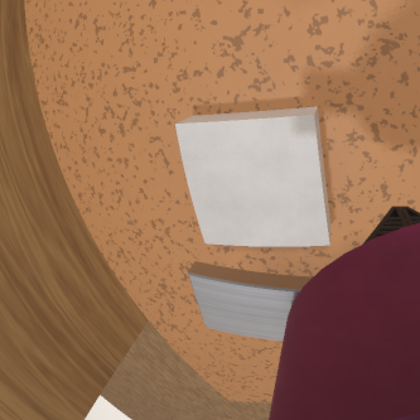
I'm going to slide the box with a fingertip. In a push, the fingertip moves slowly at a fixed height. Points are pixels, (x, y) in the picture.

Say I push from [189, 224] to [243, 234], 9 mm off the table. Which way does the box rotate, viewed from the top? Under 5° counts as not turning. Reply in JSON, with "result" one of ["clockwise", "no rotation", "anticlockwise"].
{"result": "anticlockwise"}
